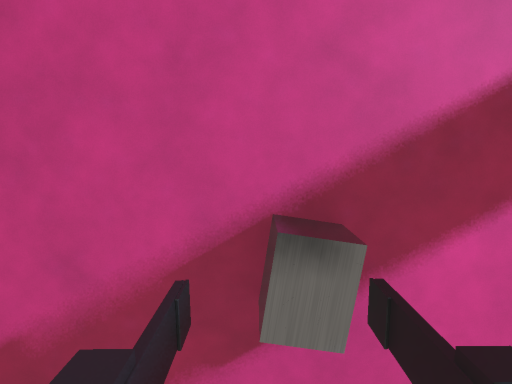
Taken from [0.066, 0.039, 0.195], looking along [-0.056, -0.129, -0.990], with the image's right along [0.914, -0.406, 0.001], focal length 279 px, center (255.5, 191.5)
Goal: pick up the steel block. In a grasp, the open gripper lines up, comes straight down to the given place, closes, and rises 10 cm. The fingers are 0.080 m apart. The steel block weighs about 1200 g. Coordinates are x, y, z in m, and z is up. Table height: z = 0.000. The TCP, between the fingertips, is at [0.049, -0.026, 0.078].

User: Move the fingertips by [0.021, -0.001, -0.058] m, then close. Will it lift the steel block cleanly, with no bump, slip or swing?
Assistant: No.

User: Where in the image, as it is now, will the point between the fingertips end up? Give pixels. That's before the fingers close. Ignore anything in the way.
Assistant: [302, 243]

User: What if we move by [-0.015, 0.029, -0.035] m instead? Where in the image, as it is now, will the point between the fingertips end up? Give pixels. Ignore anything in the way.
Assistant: [229, 234]

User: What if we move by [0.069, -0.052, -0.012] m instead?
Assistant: [443, 325]

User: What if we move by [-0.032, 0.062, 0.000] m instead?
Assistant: [153, 206]
